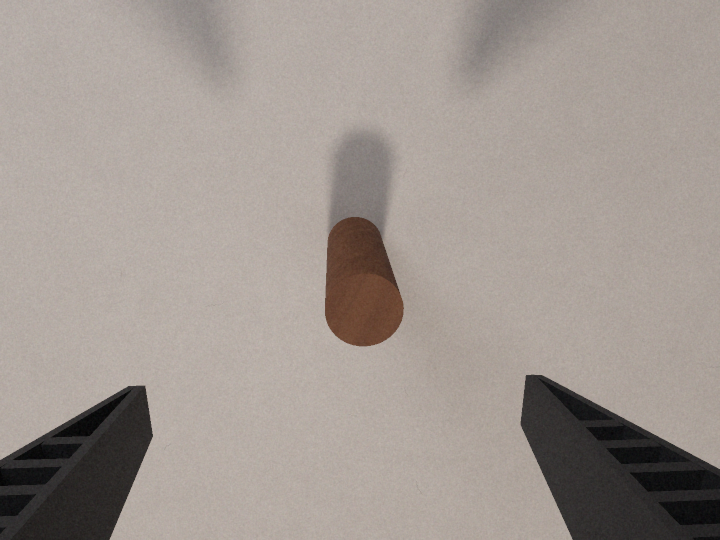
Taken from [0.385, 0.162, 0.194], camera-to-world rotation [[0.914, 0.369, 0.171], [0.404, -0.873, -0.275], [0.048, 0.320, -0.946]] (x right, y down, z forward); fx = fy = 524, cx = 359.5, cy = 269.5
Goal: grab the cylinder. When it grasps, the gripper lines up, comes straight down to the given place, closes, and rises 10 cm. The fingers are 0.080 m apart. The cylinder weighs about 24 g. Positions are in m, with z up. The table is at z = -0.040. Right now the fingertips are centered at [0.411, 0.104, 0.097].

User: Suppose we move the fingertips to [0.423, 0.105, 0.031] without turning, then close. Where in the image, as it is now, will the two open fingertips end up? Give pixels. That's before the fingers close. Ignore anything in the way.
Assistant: [252, 305] and [490, 300]

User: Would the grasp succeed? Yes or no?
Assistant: Yes

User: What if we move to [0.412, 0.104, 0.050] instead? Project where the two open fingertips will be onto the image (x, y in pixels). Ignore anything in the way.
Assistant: [206, 321] and [473, 315]

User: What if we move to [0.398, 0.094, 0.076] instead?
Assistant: [117, 377] and [434, 368]

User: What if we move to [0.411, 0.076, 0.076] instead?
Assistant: [145, 448] and [446, 439]

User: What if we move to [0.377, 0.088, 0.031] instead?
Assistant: [102, 299] and [347, 294]

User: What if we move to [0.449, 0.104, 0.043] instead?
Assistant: [322, 353] and [567, 346]

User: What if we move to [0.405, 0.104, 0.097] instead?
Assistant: [123, 402] and [500, 391]

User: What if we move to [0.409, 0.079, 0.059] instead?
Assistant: [163, 400] and [435, 392]
